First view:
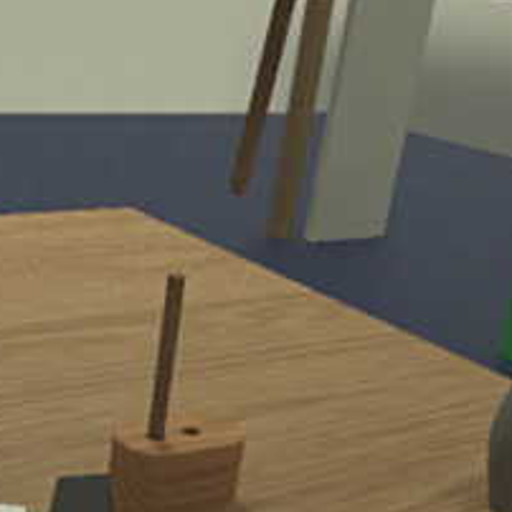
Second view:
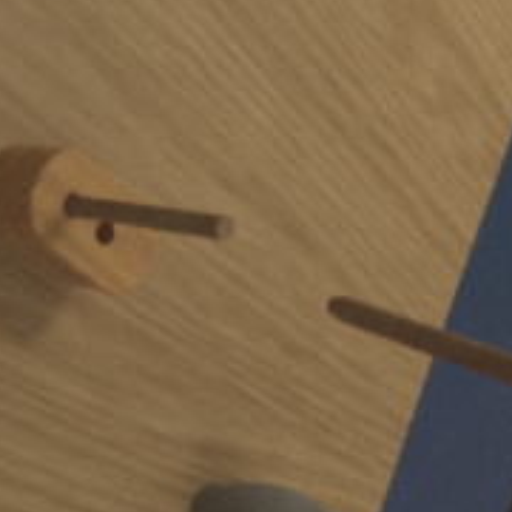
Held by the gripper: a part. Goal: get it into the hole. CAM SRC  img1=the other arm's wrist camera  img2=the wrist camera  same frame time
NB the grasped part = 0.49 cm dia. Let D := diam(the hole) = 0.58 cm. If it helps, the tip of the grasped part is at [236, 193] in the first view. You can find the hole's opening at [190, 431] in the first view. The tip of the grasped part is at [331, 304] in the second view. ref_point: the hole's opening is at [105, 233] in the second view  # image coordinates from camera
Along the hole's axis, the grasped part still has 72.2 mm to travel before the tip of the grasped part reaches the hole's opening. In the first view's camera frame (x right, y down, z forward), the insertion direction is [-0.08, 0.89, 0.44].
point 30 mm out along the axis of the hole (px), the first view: [204, 336]
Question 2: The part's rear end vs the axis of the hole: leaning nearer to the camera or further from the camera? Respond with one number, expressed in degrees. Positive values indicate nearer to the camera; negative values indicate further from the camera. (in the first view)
5
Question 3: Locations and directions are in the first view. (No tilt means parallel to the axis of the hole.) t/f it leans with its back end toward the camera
true
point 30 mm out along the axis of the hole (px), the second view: [193, 248]
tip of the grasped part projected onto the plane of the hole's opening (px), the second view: [86, 256]
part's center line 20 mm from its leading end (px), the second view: [417, 335]
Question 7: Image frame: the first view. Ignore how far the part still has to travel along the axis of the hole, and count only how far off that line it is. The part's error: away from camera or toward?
Toward the camera.
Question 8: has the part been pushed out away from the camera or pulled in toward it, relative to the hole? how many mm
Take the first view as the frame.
pulled in toward the camera, 6.7 mm
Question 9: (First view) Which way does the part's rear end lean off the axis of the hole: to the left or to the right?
right
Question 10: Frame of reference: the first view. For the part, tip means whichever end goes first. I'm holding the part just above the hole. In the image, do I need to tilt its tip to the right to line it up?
Yes
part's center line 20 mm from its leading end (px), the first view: [256, 115]
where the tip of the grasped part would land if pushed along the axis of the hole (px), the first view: [198, 442]
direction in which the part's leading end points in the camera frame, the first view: [-0.15, 0.83, 0.53]
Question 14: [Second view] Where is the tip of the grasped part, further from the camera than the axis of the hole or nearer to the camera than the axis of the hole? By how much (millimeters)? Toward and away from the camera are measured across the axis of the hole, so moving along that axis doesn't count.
4.2 mm nearer
